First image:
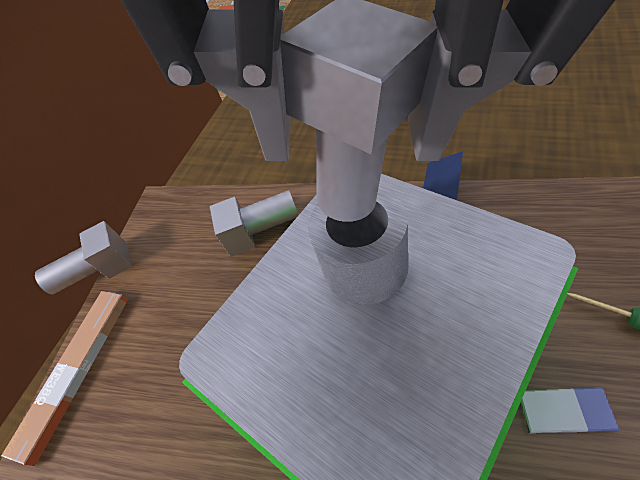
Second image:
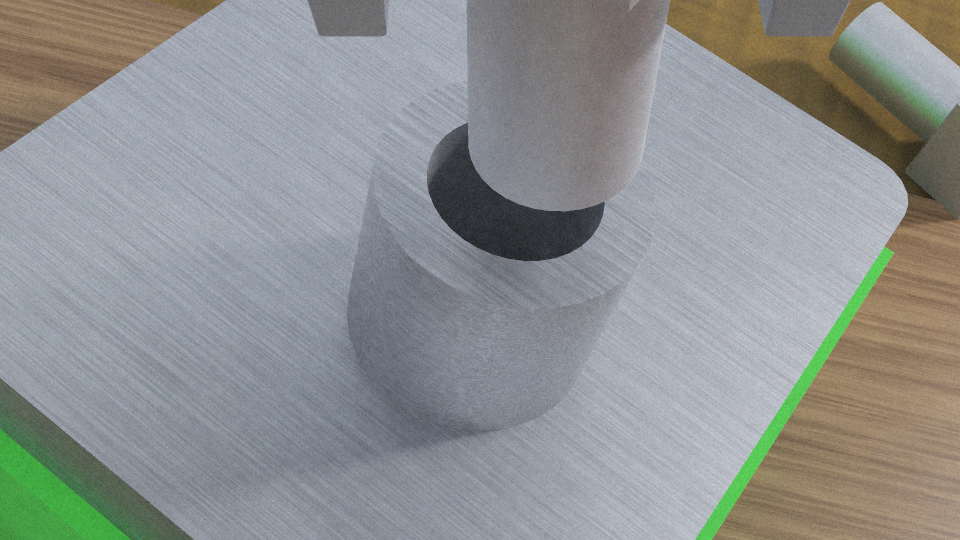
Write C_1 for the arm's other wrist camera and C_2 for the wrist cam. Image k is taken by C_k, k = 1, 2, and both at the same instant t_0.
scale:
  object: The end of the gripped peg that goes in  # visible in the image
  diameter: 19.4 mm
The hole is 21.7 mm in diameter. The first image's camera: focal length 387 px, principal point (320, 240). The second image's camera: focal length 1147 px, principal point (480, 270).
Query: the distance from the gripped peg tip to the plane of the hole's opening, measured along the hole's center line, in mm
10.5
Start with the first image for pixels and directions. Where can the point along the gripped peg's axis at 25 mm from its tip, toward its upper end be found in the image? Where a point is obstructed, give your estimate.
(351, 137)
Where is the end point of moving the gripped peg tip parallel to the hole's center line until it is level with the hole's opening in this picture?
(350, 217)
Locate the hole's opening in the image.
(356, 221)
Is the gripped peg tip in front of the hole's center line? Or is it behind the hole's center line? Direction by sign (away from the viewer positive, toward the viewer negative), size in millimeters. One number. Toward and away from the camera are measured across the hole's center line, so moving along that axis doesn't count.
+2.0
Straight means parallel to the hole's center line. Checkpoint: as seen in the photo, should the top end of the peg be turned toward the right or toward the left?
left
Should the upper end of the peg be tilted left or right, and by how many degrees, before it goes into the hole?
Left, 11 degrees
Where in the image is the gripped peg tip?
(346, 198)
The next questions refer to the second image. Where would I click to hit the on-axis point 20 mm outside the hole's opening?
(558, 67)
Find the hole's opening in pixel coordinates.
(516, 186)
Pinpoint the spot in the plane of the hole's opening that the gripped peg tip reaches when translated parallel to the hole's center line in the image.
(533, 200)
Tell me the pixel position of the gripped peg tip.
(555, 142)
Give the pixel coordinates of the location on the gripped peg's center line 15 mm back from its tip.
(563, 42)
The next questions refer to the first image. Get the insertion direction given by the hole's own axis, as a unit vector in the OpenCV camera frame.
[0.19, 0.57, 0.80]
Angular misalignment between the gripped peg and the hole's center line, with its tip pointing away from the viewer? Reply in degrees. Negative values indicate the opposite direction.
+1
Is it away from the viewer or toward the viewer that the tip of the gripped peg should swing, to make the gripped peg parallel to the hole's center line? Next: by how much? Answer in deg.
1° toward
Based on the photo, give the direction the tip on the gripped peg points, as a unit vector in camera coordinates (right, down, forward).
[0.00, 0.57, 0.82]
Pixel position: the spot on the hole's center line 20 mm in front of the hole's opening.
(348, 181)
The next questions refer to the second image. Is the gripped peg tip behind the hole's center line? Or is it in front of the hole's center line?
in front
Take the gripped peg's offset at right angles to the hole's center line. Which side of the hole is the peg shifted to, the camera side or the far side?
The camera side, 1.1 mm.
